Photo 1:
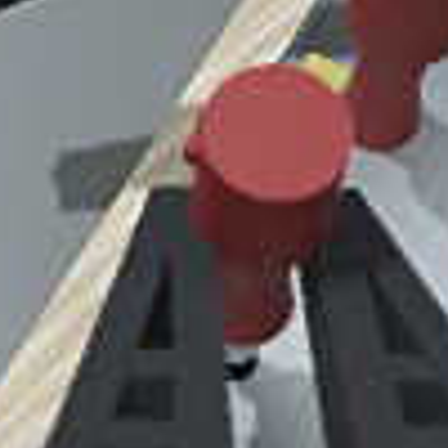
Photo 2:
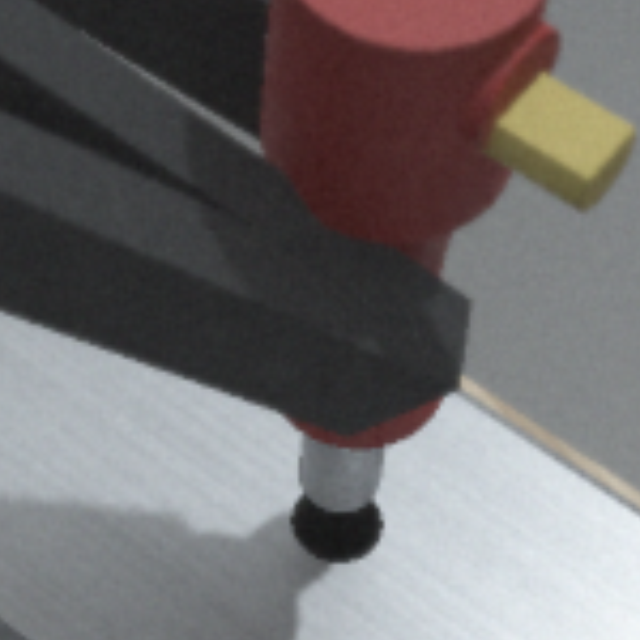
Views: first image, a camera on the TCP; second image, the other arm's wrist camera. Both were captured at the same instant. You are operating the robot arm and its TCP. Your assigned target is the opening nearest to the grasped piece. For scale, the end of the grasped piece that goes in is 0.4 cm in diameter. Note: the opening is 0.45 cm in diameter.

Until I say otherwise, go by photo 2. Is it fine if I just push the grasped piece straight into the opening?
Yes. It's lined up and straight, so slide it straight in.
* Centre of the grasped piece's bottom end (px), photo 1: [235, 342]
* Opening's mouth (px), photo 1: [233, 357]
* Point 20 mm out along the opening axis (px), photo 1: [250, 269]
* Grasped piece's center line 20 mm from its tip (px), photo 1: [253, 250]
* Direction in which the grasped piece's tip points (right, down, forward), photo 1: [-0.01, 0.42, 0.91]
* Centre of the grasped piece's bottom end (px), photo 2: [338, 477]
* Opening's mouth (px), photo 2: [336, 522]
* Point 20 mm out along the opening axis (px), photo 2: [369, 301]
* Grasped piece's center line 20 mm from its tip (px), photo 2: [372, 245]
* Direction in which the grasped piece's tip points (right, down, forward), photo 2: [0.04, 0.60, 0.80]
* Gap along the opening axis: 0.42 cm
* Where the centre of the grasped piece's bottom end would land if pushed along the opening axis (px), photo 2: [332, 519]
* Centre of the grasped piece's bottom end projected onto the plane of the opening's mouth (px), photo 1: [231, 359]
